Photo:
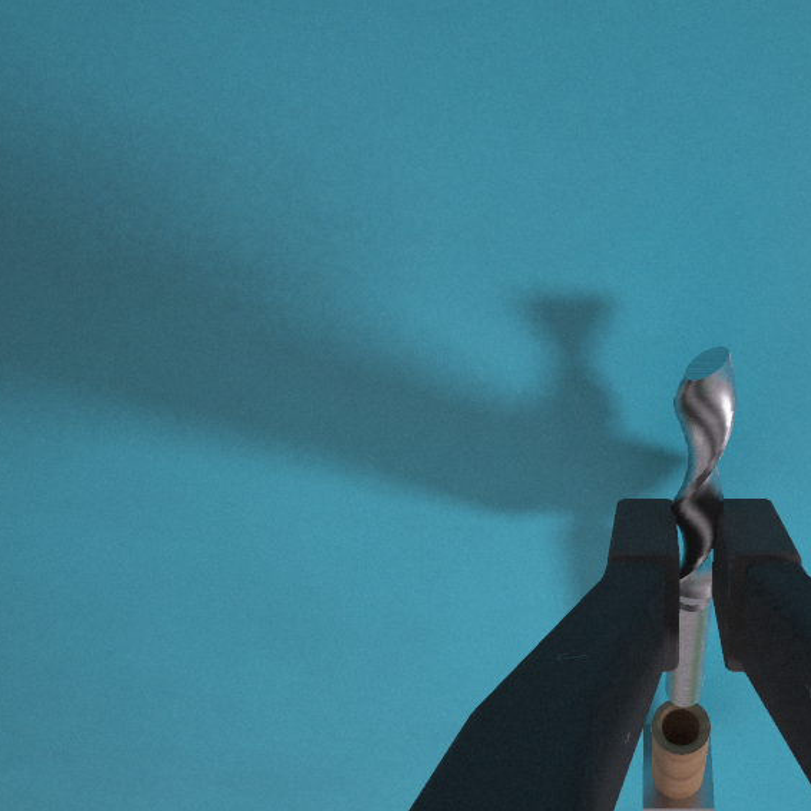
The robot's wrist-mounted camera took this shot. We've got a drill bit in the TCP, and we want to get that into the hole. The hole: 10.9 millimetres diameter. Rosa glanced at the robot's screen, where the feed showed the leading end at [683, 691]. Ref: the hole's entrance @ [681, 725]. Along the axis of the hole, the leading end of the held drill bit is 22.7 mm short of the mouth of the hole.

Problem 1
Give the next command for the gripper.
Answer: Move the drill bit 0.7 mm further from the camera. Then guide it straight in.

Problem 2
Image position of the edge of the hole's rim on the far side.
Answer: [682, 707]

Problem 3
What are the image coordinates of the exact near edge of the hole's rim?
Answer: [679, 744]

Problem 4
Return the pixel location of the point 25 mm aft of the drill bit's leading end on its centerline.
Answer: [687, 641]

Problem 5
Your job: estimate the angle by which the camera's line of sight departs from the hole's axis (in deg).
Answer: 24

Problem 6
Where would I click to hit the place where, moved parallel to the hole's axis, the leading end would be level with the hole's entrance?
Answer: [681, 727]

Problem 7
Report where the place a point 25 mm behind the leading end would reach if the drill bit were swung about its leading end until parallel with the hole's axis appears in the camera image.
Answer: [687, 641]

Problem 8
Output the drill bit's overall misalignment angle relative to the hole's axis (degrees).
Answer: 0
